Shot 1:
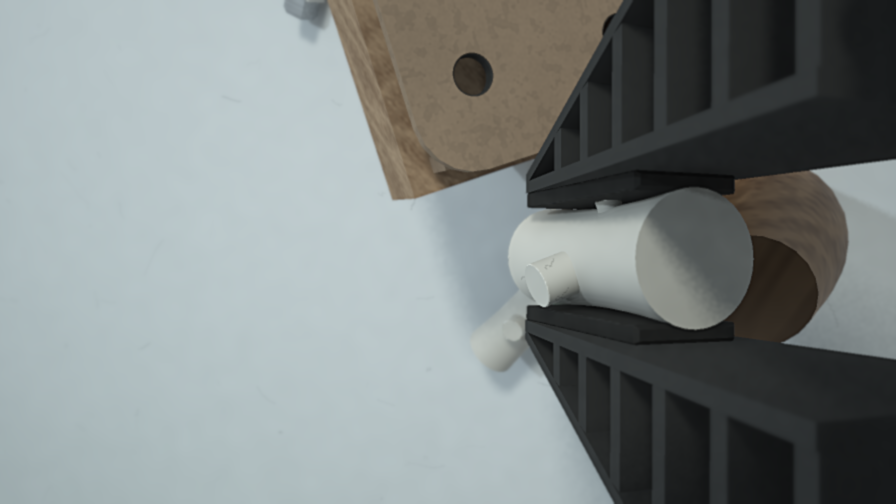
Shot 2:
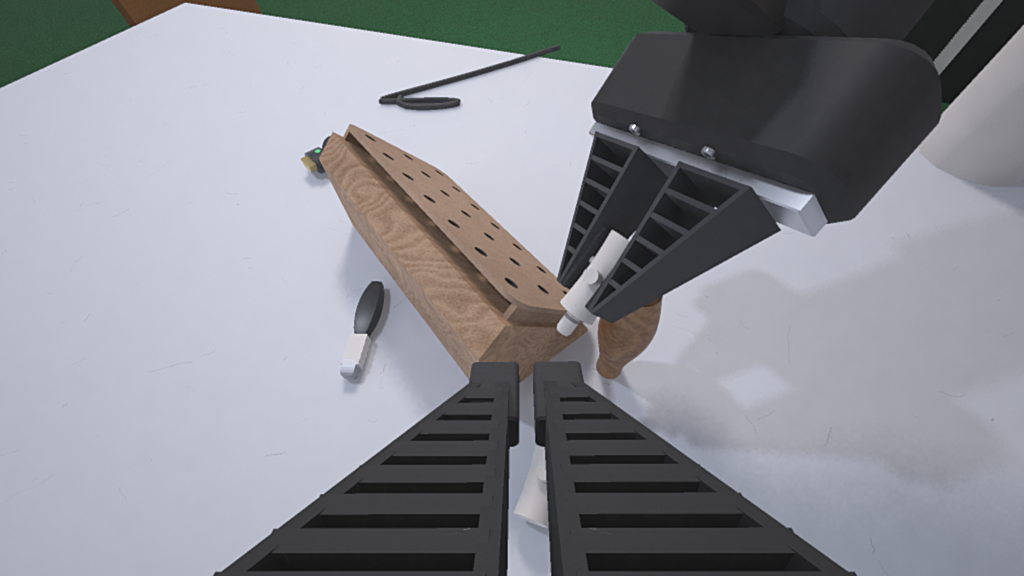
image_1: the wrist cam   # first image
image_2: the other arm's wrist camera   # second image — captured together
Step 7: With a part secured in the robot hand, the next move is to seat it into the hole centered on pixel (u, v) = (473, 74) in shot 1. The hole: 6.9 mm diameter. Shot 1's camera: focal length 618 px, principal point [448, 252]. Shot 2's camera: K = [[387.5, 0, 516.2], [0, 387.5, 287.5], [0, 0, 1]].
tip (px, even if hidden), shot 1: [526, 256]
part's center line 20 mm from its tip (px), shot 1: [582, 257]
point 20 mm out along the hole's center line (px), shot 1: [521, 45]
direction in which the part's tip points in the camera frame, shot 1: [-0.30, 0.00, 0.95]
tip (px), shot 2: [561, 332]
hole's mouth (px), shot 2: [511, 282]
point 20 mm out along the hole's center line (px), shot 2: [537, 247]
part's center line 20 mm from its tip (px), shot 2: [590, 293]
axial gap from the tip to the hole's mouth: 1.0 mm
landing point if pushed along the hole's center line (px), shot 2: [560, 333]
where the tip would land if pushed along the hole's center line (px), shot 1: [524, 256]
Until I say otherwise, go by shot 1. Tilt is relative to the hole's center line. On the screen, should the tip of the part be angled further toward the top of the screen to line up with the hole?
Yes
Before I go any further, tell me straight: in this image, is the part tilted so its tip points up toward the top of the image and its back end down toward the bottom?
No
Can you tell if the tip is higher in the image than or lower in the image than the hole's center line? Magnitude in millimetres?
33.2 mm lower
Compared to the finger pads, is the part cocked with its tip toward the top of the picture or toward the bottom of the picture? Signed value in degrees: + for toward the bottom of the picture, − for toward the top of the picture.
0
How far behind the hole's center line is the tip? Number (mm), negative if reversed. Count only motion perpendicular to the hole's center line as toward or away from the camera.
4.2
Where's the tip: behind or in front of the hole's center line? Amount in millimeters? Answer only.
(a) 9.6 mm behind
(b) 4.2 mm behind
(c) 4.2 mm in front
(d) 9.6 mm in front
b
